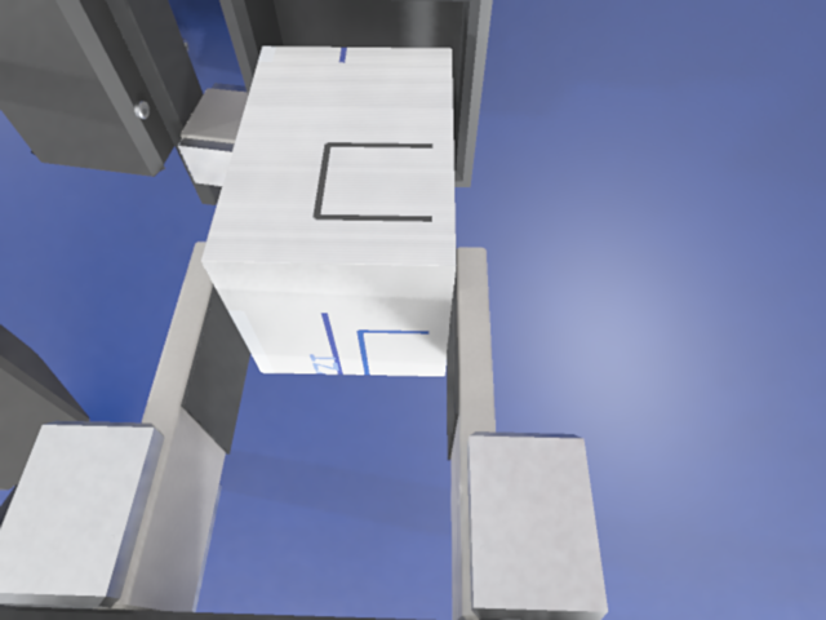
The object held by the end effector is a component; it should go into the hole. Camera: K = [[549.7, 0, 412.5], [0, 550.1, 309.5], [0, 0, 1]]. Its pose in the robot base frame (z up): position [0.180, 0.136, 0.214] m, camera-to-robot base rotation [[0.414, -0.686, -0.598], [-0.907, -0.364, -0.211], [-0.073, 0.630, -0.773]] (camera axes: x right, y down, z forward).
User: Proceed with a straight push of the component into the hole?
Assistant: Yes. It's lined up and straight, so push it straight in.
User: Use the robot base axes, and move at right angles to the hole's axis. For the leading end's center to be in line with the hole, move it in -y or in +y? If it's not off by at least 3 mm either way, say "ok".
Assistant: ok
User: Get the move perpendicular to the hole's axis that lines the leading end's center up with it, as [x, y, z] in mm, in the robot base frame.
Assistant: [2.2, 1.0, 0.8]
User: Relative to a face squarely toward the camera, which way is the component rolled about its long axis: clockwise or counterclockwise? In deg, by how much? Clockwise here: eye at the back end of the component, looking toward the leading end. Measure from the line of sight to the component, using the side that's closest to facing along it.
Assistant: Counterclockwise, 10°
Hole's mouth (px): (364, 102)
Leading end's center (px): (364, 124)
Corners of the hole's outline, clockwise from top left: (241, 4), (470, 6), (456, 176), (287, 173)
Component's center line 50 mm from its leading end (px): (345, 301)
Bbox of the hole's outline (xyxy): [241, 4, 470, 176]
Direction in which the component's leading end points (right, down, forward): [0.02, -0.85, 0.53]
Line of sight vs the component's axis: 40°
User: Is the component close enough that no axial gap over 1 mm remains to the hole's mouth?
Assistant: No
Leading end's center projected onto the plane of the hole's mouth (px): (365, 111)
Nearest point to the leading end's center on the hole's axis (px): (363, 115)
